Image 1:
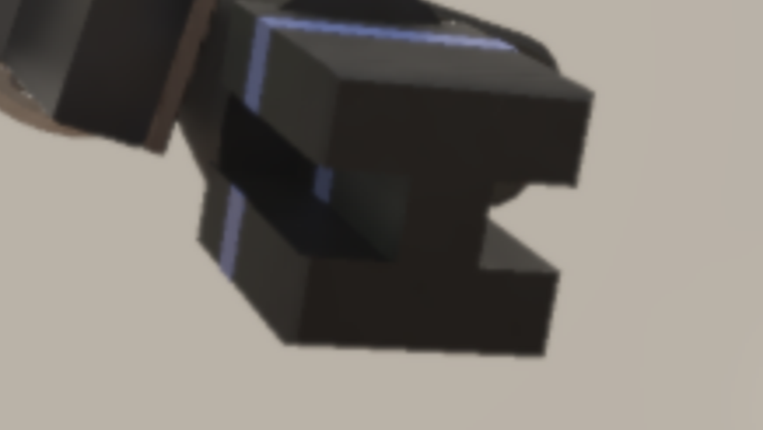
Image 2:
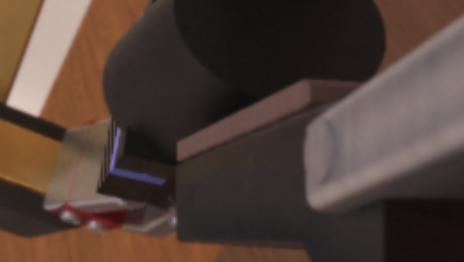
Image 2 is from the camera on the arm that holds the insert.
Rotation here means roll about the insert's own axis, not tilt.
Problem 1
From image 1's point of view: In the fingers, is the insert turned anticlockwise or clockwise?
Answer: anticlockwise
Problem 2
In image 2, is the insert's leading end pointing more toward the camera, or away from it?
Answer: away
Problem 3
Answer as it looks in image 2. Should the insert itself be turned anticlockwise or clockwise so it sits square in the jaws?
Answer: anticlockwise
